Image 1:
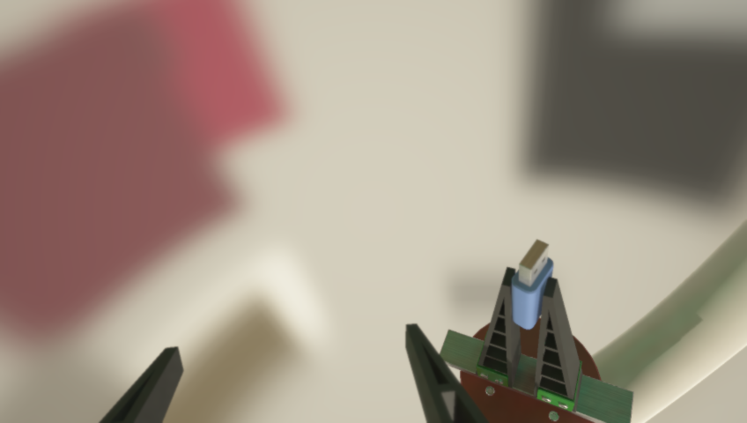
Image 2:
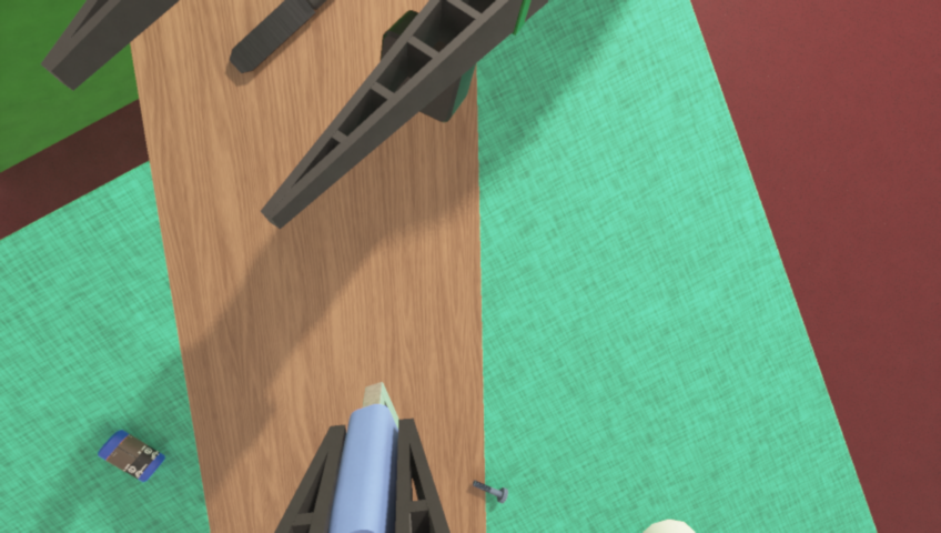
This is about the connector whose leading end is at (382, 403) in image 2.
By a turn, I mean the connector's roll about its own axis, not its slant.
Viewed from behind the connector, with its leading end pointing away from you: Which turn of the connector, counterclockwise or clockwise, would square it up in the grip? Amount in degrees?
clockwise, 16°

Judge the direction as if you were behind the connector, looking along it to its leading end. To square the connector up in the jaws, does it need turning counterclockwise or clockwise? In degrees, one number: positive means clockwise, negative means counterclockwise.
16
